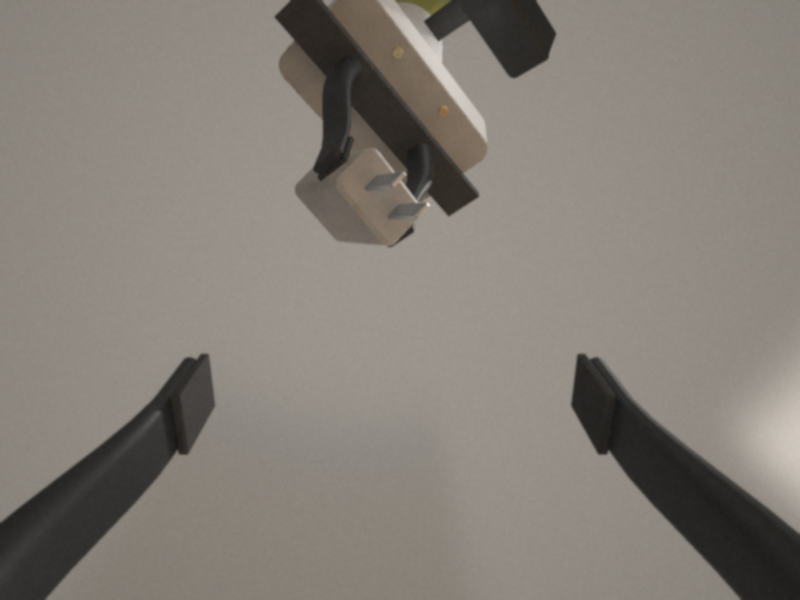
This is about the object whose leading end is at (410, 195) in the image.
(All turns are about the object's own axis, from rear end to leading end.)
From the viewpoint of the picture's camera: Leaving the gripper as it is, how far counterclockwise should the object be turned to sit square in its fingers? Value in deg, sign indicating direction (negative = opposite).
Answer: 4
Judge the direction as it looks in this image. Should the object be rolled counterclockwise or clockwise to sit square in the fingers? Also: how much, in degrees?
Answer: counterclockwise, 4°
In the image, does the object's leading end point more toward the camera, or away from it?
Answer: toward
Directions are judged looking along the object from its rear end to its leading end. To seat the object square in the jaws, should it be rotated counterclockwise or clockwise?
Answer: clockwise
